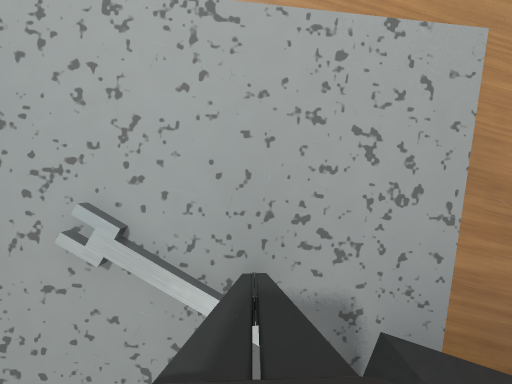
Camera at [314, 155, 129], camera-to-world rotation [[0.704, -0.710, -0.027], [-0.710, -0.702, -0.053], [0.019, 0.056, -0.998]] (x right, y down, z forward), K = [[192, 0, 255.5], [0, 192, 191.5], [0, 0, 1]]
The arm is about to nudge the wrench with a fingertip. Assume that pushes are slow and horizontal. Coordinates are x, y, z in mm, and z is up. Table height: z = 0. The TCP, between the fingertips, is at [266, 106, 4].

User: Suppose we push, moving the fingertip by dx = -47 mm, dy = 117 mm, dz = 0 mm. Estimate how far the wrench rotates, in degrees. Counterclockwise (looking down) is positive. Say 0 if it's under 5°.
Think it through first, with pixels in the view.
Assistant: The push goes from [254, 284] to [72, 212].
In the view, it goes mostly left.
The center of mass is at [168, 278].
The push's line passes above the center of mass.
Pushing left, above the center of mass, turns it counterclockwise.
Answer: 13

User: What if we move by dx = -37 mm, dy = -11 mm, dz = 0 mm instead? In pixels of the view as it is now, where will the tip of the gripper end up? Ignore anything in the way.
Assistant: [226, 333]

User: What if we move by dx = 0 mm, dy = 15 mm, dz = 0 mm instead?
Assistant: [239, 269]
